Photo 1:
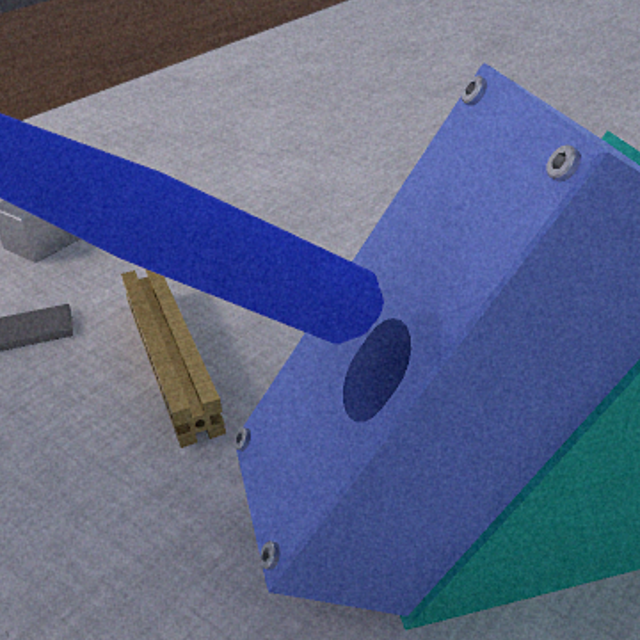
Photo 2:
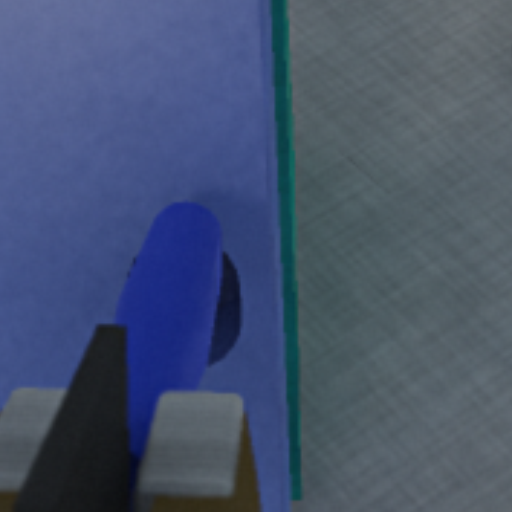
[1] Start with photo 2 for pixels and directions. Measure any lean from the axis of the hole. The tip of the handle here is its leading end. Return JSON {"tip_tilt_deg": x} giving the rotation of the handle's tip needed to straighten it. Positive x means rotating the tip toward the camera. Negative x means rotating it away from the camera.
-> {"tip_tilt_deg": 2}
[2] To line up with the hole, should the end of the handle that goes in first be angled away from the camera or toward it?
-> toward
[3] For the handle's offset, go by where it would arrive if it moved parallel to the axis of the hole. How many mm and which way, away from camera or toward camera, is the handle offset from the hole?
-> 12.2 mm toward the camera.
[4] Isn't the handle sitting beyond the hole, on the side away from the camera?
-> No
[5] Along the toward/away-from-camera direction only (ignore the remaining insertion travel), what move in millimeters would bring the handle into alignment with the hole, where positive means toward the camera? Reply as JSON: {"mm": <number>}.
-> {"mm": -12.2}
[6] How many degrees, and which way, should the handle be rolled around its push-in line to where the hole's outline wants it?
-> 3° counterclockwise.
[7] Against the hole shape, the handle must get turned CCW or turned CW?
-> CCW
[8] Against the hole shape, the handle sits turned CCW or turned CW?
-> CW
